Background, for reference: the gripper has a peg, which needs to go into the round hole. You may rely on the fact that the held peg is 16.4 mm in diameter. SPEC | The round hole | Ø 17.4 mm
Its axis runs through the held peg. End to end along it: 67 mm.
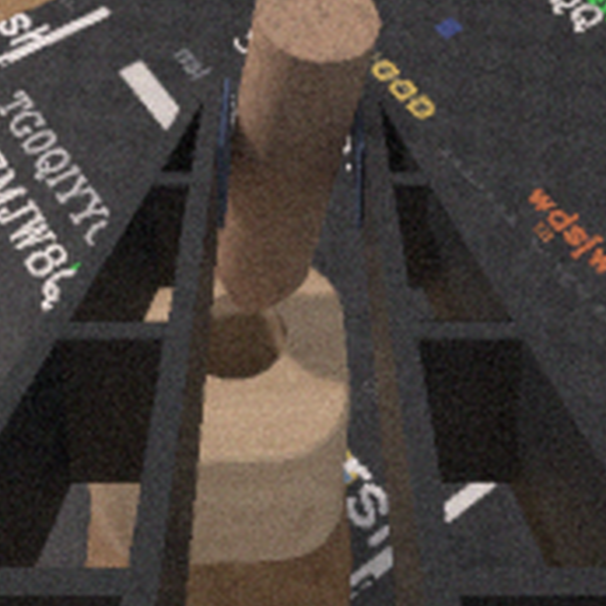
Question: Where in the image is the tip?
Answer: (253, 289)
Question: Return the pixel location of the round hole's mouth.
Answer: (236, 335)
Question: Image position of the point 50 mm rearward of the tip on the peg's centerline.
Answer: (298, 97)
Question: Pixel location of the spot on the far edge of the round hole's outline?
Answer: (234, 292)
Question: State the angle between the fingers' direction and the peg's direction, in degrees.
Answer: 68.3°
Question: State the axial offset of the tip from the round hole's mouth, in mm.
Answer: 6 mm
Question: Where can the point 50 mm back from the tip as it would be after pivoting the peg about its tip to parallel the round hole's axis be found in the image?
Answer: (246, 70)
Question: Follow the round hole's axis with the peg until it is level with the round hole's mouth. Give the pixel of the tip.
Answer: (253, 309)
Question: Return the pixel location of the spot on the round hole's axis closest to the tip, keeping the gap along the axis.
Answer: (235, 315)
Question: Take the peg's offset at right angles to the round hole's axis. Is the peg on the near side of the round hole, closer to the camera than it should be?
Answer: No
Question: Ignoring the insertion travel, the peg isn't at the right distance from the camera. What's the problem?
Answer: It's too far from the camera.
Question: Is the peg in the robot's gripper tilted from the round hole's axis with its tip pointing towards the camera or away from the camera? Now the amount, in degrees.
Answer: away, 6.2°
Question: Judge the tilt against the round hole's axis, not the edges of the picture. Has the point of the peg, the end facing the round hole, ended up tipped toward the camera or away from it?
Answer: Away from it
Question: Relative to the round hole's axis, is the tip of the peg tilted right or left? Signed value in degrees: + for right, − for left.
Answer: -8.2
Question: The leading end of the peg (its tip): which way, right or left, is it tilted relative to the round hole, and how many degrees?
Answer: Left, 8.2°
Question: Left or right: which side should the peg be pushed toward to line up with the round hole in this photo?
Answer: left
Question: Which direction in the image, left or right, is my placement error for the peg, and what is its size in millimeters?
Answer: Right, 3 mm
